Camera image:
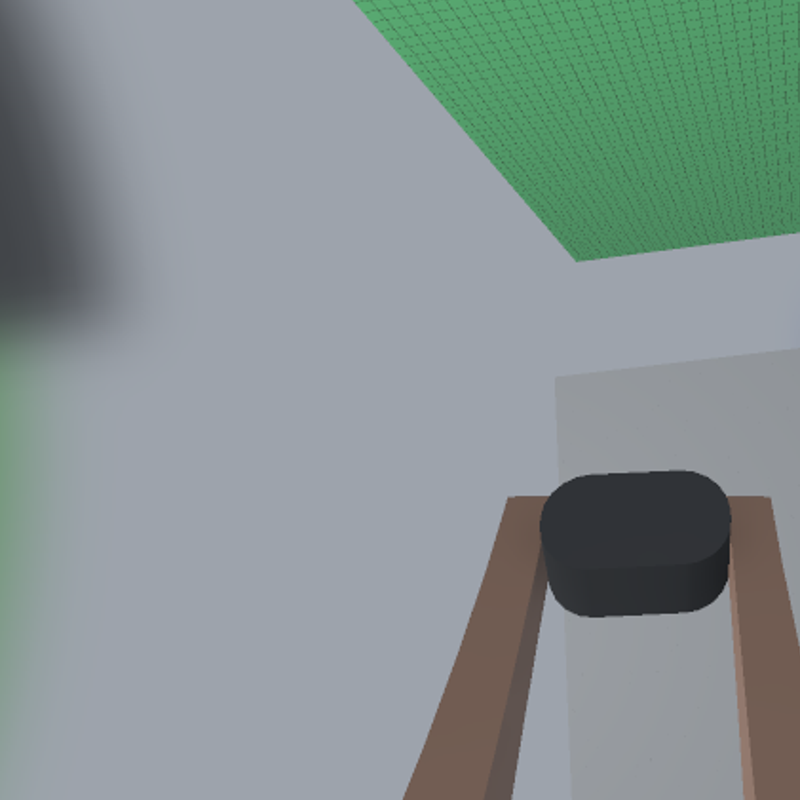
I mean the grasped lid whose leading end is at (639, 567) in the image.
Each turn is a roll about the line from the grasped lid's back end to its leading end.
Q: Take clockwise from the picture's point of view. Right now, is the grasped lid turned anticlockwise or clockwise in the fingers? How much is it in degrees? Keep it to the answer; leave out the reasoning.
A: 3° anticlockwise
